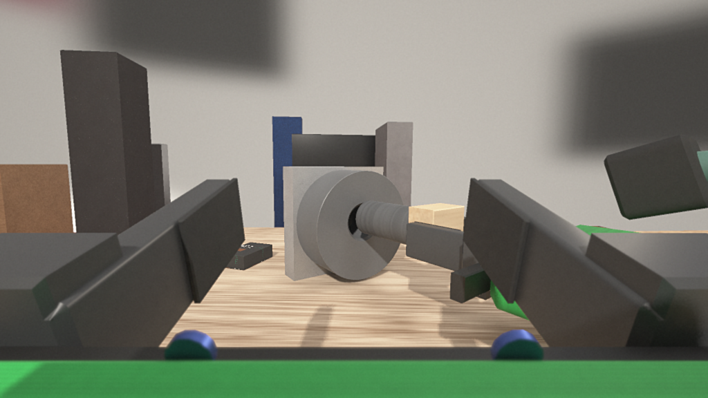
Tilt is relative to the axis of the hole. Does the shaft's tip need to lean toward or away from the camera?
It needs to lean away from the camera.
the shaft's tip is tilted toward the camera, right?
yes
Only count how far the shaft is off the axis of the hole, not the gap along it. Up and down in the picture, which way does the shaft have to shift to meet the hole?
Down
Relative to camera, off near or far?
Near
